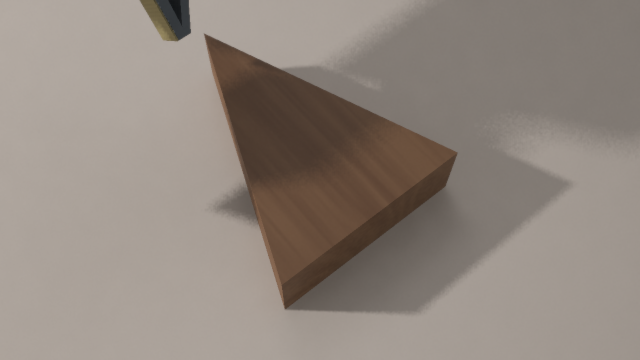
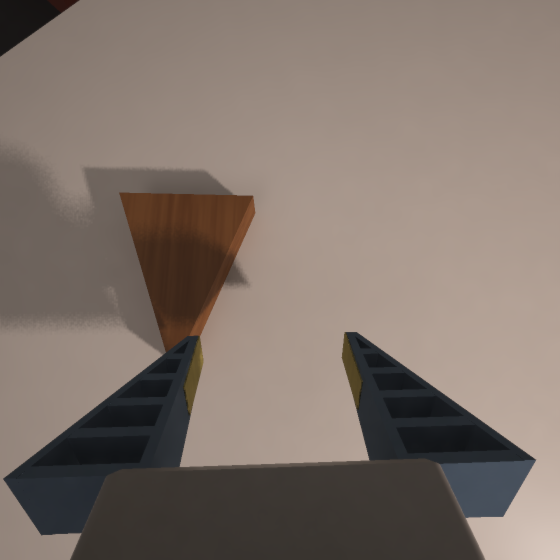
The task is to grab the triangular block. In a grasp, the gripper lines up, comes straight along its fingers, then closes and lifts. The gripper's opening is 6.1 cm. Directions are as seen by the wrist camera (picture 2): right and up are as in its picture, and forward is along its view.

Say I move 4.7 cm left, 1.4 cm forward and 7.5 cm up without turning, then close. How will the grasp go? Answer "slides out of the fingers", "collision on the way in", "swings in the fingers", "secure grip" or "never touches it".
never touches it

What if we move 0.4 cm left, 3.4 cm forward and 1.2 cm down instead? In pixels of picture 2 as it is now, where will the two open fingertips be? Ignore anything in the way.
(209, 357) and (323, 354)

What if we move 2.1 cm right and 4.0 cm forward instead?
(257, 333) and (367, 330)

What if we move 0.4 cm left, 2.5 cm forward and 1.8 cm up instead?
(206, 302) and (326, 299)

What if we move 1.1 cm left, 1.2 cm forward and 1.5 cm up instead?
(184, 311) and (315, 308)
